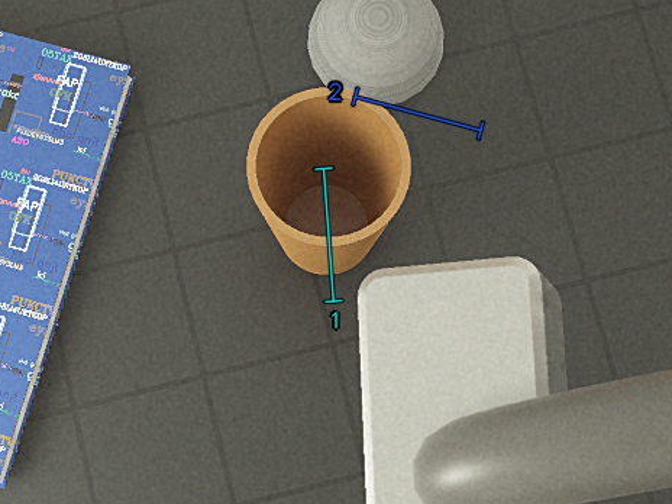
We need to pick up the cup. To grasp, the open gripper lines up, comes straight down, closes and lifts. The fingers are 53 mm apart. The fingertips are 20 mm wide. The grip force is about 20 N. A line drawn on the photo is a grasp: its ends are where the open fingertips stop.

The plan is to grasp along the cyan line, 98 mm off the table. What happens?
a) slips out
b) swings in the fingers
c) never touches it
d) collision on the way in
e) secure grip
e
